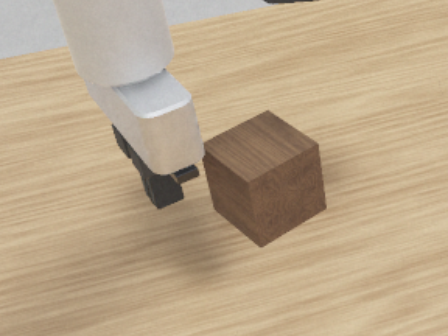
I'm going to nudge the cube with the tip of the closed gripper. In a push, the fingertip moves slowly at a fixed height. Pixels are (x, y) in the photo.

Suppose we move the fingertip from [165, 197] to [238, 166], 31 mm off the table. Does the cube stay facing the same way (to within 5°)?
No.
